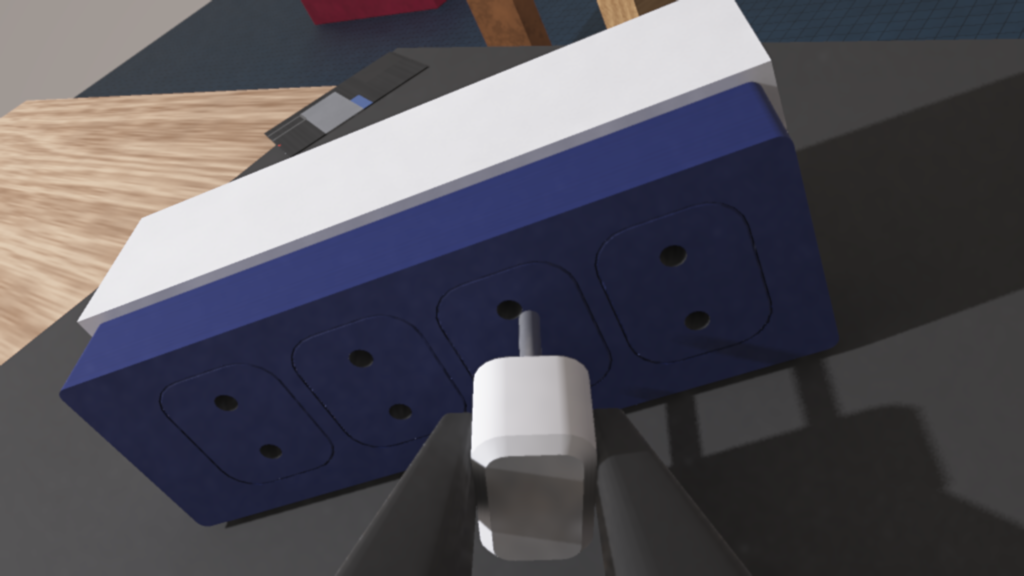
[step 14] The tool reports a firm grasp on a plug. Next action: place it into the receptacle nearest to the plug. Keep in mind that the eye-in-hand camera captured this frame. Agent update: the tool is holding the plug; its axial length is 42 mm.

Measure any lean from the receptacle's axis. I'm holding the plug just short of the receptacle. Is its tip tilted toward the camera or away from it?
Toward the camera.

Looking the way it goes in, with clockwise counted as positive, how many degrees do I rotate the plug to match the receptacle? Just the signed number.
-21

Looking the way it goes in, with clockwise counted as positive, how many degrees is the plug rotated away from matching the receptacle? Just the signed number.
+21

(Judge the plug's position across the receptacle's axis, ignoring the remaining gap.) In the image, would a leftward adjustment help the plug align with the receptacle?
Yes
